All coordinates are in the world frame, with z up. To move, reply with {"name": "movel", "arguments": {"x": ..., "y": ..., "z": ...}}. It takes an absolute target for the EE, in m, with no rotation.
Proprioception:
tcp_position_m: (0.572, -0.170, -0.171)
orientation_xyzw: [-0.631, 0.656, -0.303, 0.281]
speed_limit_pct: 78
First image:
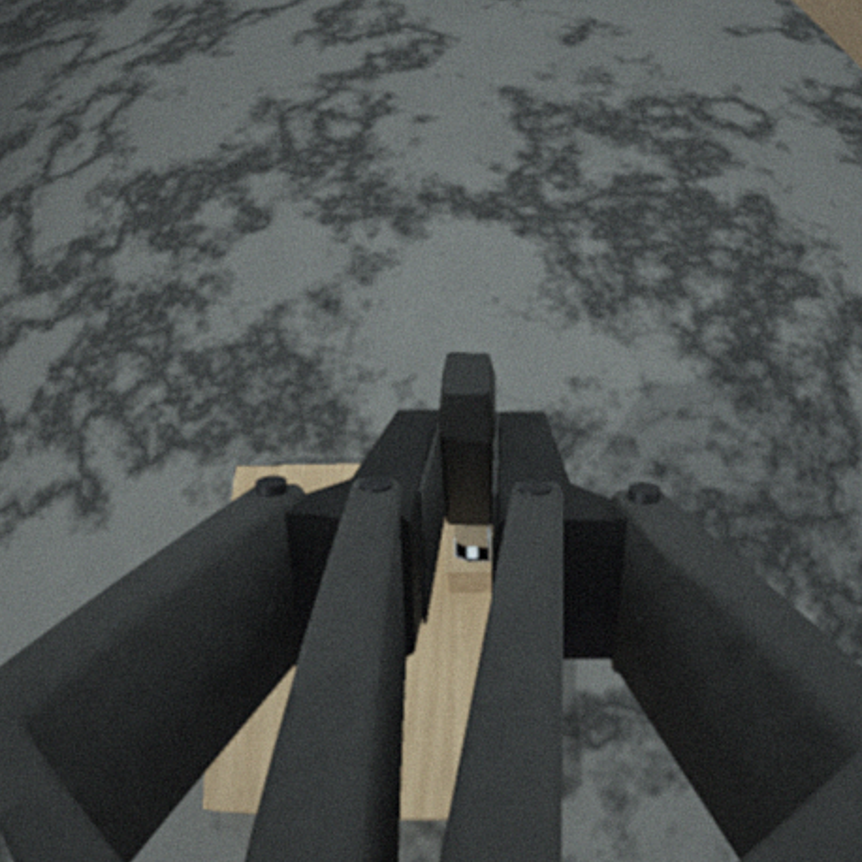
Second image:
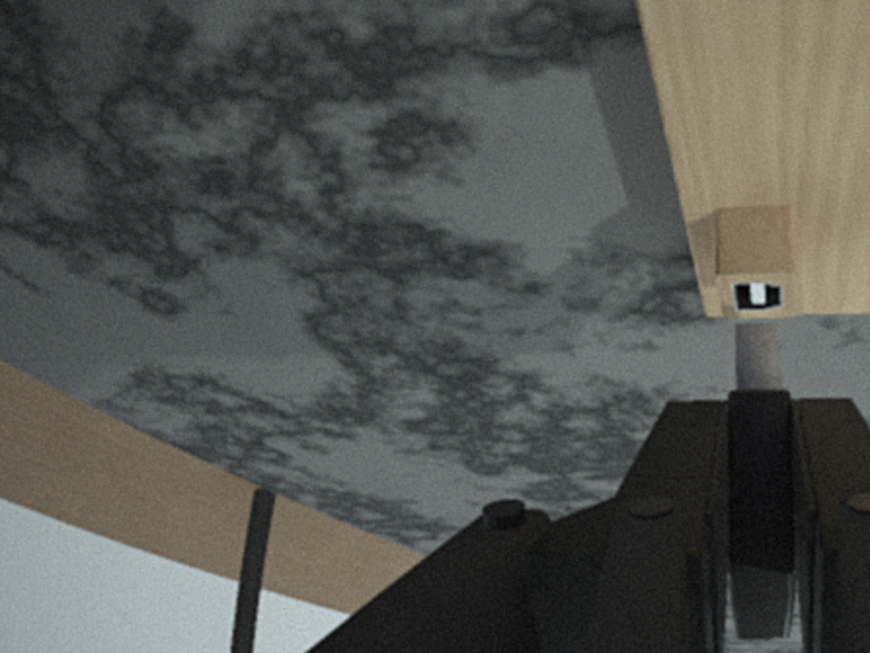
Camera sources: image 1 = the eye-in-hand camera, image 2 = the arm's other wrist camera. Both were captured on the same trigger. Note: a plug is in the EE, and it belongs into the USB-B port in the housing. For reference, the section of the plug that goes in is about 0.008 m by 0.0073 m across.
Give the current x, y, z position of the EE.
(0.572, -0.170, -0.171)
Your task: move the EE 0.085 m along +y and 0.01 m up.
{"name": "movel", "arguments": {"x": 0.572, "y": -0.085, "z": -0.161}}
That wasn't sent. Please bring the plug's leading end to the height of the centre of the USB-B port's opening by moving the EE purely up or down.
{"name": "movel", "arguments": {"x": 0.572, "y": -0.170, "z": -0.178}}
